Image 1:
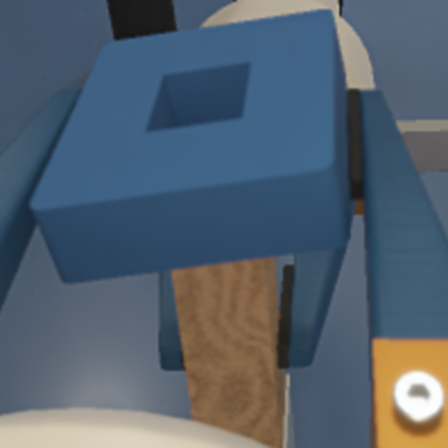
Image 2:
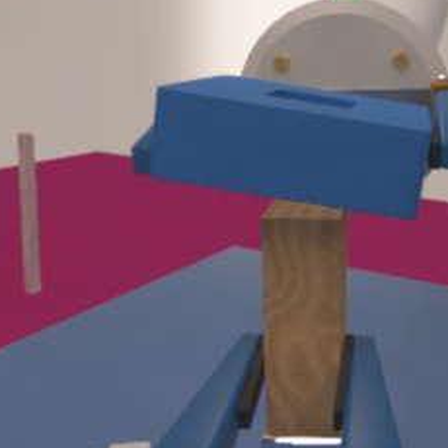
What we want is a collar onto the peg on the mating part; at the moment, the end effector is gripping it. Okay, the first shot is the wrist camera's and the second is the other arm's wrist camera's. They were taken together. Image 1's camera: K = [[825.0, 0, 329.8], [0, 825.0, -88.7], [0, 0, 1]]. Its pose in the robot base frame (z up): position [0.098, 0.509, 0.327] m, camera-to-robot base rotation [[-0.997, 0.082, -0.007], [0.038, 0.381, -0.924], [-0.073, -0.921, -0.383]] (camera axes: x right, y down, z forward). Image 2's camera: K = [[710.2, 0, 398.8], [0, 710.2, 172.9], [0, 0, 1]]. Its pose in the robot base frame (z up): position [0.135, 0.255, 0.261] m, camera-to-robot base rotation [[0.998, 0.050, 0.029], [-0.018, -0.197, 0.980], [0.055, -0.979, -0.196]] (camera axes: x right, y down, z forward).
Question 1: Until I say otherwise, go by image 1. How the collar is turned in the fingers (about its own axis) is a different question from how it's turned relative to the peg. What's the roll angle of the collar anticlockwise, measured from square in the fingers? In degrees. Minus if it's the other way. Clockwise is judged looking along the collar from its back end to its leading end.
0
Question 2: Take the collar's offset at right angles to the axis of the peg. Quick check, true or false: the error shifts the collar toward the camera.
False
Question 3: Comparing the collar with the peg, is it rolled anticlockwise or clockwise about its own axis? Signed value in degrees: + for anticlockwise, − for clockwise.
-1
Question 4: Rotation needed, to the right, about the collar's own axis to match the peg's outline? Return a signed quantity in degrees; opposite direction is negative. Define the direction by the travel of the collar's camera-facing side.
1
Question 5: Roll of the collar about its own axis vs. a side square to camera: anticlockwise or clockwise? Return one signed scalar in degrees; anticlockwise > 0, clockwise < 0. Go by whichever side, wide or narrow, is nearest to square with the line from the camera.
-18
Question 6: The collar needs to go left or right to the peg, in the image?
Left
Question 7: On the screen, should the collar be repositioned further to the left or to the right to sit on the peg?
It should be repositioned further to the left.
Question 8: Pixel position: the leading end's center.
[221, 165]
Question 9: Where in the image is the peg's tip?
[222, 227]
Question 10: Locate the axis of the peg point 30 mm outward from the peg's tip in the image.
[206, 81]
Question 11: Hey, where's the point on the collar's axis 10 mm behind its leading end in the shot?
[207, 119]
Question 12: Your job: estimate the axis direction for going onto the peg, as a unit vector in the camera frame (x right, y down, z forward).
[0.03, 0.92, 0.39]
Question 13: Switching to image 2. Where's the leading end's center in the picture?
[302, 174]
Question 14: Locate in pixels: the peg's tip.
[306, 209]
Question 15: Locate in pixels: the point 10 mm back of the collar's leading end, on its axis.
[309, 124]
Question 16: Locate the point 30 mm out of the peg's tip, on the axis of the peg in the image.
[304, 61]
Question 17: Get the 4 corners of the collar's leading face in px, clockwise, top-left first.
[144, 177], [219, 139], [416, 172], [417, 221]
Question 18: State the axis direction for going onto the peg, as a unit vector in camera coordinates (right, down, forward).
[-0.01, 0.98, 0.19]
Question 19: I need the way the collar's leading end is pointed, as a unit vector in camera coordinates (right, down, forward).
[-0.16, 0.97, 0.18]
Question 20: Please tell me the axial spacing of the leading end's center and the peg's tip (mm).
8.4
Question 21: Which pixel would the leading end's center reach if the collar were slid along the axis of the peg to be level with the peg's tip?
[303, 216]
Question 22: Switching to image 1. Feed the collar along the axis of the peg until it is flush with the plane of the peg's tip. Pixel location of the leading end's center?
[225, 203]
